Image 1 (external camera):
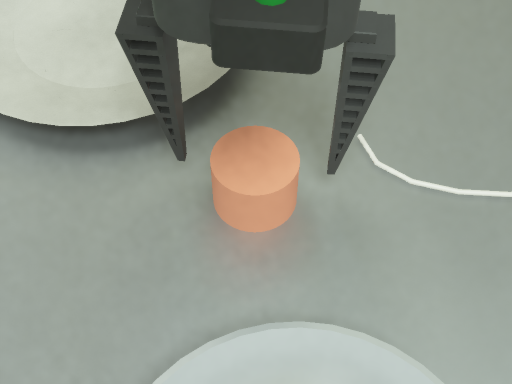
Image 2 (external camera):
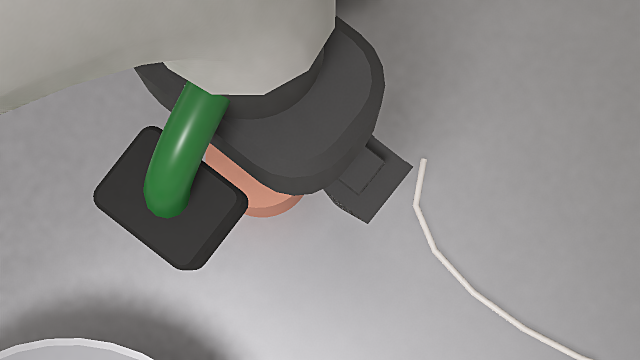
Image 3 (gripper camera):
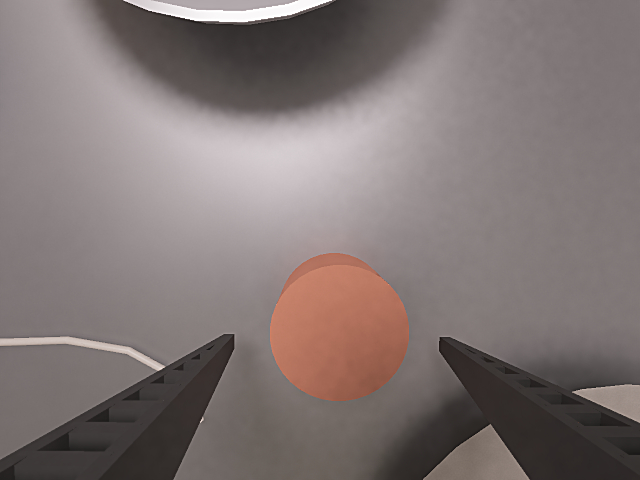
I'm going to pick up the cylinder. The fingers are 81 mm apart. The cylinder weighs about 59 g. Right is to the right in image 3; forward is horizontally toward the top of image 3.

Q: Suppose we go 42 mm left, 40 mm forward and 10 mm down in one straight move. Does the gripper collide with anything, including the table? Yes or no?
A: Yes
